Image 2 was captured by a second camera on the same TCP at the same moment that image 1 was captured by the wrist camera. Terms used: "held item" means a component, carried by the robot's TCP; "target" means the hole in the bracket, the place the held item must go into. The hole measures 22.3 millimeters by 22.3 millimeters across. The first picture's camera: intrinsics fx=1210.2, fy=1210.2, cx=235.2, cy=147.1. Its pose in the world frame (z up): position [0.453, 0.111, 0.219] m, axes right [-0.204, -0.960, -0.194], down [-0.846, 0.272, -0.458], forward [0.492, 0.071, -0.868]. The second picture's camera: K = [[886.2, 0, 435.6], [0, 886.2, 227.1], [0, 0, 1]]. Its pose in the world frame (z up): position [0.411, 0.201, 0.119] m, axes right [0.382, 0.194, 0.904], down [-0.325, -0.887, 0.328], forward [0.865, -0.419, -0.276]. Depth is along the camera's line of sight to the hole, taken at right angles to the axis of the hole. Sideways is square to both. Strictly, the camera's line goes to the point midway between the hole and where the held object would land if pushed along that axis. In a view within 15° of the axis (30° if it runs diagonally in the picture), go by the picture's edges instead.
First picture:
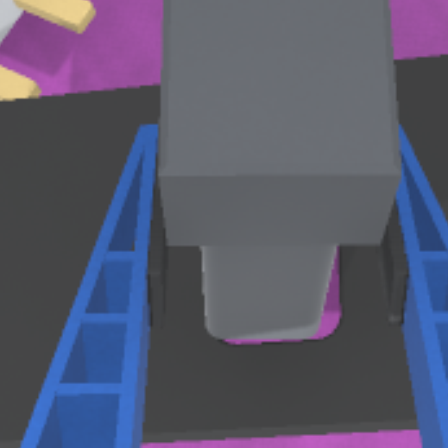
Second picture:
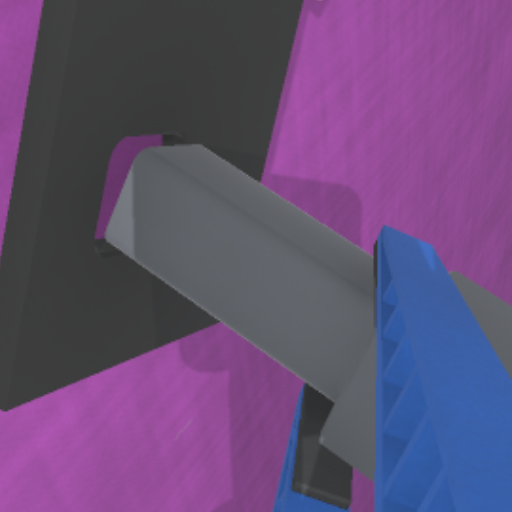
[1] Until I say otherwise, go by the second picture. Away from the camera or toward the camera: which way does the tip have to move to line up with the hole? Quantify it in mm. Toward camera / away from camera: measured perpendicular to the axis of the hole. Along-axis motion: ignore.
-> away, 3 mm

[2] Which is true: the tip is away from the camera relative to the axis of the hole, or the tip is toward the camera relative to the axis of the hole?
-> toward

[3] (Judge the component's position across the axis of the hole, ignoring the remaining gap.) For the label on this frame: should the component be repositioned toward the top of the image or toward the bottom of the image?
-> Bottom

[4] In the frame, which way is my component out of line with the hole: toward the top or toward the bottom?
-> top

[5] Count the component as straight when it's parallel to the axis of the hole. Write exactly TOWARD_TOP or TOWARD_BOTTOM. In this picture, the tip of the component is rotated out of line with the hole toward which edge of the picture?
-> TOWARD_TOP

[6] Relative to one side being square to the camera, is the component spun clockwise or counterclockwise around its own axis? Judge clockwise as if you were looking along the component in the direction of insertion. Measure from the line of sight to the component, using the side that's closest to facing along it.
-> counterclockwise
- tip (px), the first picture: (262,284)
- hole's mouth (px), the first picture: (275,279)
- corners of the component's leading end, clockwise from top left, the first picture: (206,232), (316,231), (320,338), (205,339)
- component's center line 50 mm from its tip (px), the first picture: (271,161)
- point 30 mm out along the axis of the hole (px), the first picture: (243,209)
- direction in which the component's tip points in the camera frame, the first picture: [0.00, 0.44, 0.90]
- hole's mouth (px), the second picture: (145,193)
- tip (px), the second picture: (155,191)
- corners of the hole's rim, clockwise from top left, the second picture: (116,138), (192,134), (169,239), (93,257)
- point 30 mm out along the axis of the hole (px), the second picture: (281,246)
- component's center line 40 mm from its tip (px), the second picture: (326,307)
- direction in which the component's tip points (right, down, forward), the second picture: [-0.82, -0.51, 0.26]
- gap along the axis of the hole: 4 mm
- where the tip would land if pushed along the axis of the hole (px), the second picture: (139,185)
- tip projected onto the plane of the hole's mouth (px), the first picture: (266,292)

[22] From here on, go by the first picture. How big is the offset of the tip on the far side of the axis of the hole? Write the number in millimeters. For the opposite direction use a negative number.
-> -1
